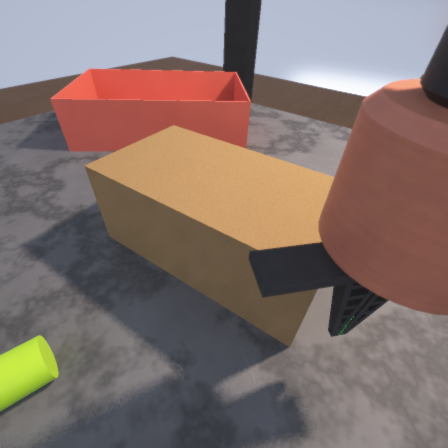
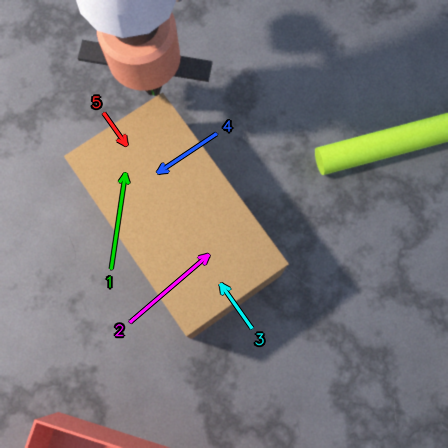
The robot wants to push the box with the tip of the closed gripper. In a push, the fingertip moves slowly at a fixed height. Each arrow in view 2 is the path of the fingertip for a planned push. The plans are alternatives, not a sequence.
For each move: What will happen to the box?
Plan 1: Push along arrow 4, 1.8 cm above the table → It slides, and turns counterclockwise by about 25° (seen from above).
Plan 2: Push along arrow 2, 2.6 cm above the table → It slides, and turns counterclockwise by about 30° (seen from above).
